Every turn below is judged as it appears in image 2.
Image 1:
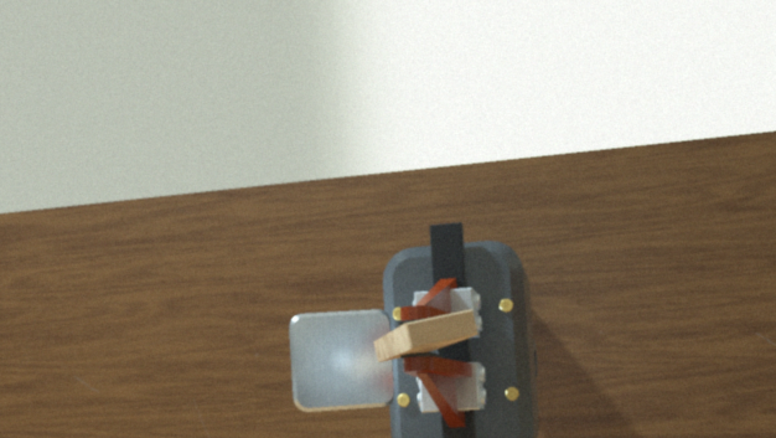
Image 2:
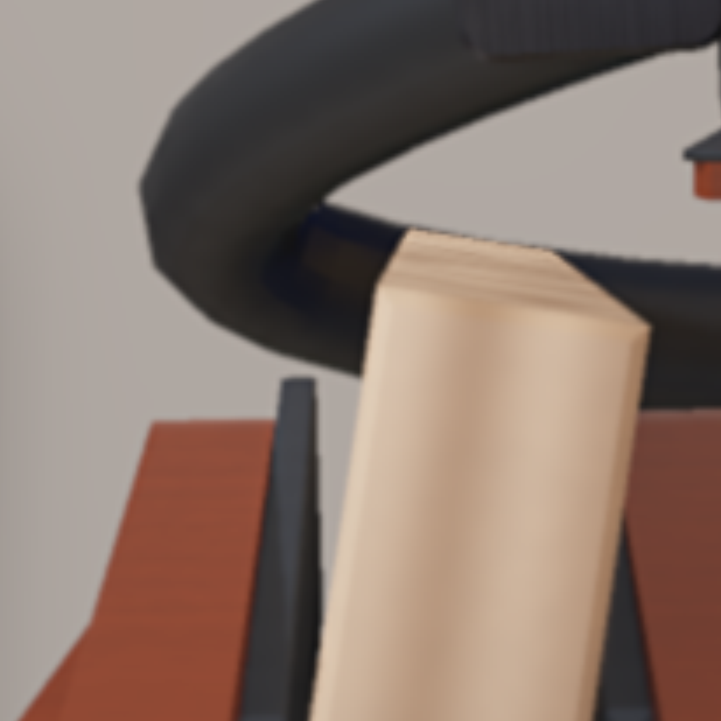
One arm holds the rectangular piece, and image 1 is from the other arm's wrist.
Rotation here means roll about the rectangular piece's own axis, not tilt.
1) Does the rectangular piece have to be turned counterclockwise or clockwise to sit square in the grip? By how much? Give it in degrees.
Counterclockwise, 10°

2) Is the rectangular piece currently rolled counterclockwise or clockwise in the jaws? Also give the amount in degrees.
Clockwise, 10°

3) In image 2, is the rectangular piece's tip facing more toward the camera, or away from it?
Away
